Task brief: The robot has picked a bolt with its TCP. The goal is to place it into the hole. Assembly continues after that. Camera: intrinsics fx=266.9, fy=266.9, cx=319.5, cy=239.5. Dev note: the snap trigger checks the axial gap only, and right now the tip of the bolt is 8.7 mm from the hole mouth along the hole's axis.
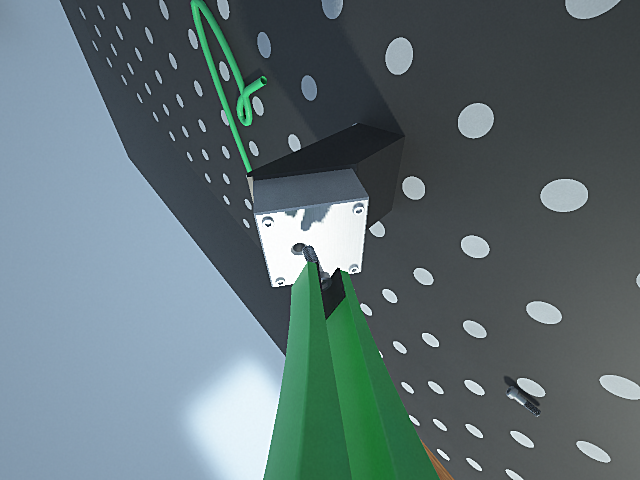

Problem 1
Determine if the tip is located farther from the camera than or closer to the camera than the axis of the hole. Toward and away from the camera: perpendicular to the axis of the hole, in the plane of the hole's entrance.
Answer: Closer

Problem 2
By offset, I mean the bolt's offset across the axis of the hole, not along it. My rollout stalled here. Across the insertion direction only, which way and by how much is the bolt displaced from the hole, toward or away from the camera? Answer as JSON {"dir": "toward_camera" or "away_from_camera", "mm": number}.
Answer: {"dir": "toward_camera", "mm": 7.3}

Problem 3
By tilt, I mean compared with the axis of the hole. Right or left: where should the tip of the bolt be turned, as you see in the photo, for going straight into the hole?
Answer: right

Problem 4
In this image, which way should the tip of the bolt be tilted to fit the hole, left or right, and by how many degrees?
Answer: Right, 7 degrees

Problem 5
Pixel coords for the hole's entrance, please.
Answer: (299, 249)

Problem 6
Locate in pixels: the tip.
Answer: (307, 249)

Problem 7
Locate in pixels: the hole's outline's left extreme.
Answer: (293, 250)

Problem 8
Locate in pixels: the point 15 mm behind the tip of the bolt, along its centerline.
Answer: (317, 272)

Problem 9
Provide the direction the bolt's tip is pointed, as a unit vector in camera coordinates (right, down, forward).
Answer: [-0.31, -0.66, 0.69]

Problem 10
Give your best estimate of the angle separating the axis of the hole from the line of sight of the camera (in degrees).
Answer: 44

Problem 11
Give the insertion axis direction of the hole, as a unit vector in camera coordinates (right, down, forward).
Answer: [-0.19, -0.66, 0.73]

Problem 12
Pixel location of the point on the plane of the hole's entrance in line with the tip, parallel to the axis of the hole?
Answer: (304, 237)

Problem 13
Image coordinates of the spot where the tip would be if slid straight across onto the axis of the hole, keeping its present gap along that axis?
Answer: (301, 261)

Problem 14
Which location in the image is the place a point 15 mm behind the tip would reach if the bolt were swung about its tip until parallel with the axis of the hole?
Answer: (313, 272)
